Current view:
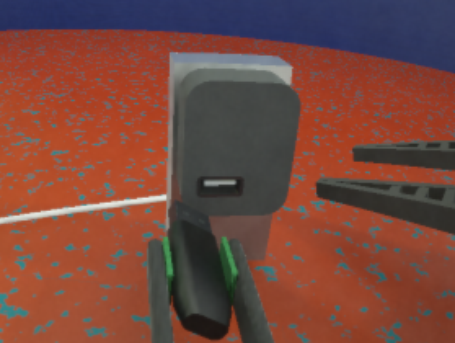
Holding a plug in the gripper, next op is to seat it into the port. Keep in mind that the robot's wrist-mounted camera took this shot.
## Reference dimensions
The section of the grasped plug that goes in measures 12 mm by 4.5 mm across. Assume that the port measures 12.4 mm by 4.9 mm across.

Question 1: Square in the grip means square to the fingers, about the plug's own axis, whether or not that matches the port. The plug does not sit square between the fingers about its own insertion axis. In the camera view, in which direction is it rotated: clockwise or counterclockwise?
Clockwise
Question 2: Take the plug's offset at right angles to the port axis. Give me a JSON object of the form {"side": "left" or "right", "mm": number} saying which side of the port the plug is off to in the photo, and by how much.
{"side": "left", "mm": 12}
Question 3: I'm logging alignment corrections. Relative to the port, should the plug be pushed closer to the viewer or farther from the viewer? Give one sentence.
It should be pushed closer to the viewer.
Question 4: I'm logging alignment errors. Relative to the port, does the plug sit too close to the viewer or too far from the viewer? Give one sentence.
It sits too far from the viewer.
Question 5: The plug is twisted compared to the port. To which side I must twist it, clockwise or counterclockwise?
Counterclockwise
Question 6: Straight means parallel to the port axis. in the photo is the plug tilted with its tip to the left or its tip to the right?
right
